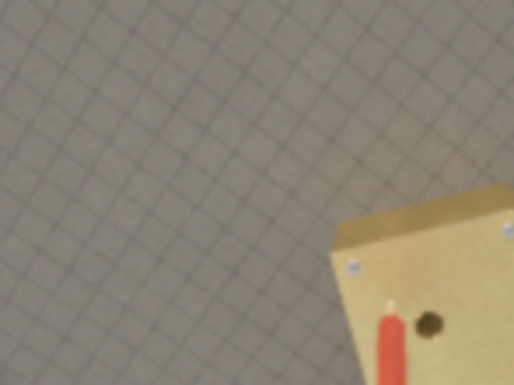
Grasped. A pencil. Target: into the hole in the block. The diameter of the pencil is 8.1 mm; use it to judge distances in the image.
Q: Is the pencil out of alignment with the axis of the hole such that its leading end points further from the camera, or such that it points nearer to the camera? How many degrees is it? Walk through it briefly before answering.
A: If it were straight, the pencil would be seen about 18° from end-on
It's seen about 25° from end-on
Its back end leans 25 - 18 = 7° further from the camera, so its leading end points nearer to the camera
Final answer: 7° nearer
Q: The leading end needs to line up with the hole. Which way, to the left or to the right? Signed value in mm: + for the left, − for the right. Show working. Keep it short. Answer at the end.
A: Leading end at (391, 301), hole at (429, 325)
Gap along the axis ≈ 0.2 mm
Pushed straight in, it lands at (391, 301)
Its miss has a component of 36.5 px to the left
Scale that way ≈ 3.44 px/mm
Offset = 36.5 / 3.44 = 10.6 mm
Final answer: -10.6
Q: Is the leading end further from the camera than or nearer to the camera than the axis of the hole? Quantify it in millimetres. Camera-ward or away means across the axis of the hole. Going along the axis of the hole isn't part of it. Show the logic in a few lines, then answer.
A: Leading end at (391, 301), hole at (429, 325)
Gap along the axis ≈ 0.2 mm
Pushed straight in, it lands at (391, 301)
Its miss has a component of 26.1 px nearer to the camera
Scale that way ≈ 3.26 px/mm
Offset = 26.1 / 3.26 = 8.0 mm
Final answer: 8.0 mm nearer
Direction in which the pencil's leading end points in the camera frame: [-0.01, -0.48, 0.88]
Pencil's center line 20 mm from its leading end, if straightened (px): (391, 325)
